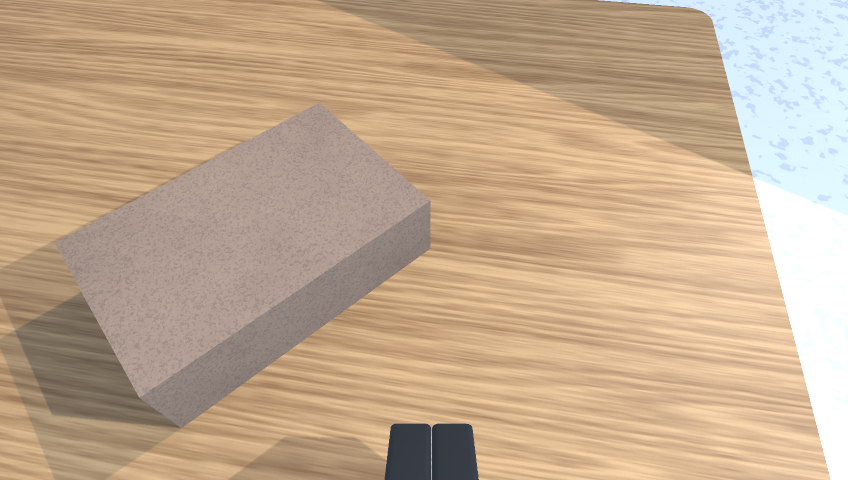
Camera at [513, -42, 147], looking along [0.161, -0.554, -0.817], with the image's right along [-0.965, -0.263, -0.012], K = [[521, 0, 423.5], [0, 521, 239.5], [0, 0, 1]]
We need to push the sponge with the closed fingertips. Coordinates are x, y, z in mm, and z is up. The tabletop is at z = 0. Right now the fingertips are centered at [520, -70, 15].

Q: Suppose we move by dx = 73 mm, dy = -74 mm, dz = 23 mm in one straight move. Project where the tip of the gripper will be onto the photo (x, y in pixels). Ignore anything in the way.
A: [262, 127]

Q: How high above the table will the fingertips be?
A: 37 mm

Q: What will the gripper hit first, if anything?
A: The sponge
